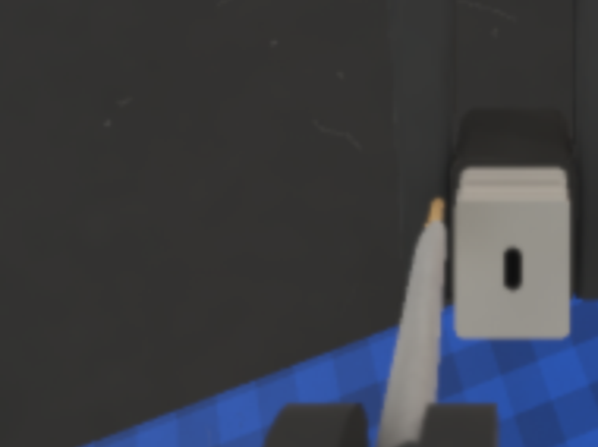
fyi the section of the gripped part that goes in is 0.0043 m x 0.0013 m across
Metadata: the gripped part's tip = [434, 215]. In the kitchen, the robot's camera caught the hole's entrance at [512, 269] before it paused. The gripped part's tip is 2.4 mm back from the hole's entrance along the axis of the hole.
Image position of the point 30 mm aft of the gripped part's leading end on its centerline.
[416, 352]
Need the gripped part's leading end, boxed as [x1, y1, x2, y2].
[426, 198, 443, 233]
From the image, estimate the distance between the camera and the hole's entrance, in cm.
12.3 cm
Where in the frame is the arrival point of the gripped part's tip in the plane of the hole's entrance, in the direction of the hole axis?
[436, 208]
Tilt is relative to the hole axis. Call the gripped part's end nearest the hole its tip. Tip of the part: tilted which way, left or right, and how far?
2.1° to the left
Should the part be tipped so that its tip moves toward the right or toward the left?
Its tip should move toward the right.
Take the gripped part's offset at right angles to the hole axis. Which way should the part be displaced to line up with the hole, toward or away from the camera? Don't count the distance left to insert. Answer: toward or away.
away
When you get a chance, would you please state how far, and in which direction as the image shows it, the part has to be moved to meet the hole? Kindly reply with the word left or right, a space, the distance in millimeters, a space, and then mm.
right 10 mm
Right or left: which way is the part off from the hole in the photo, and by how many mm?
Left, 10 mm
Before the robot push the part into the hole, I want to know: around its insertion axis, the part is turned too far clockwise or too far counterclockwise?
Too far clockwise
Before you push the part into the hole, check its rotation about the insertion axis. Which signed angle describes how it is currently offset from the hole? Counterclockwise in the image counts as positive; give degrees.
-15.7°
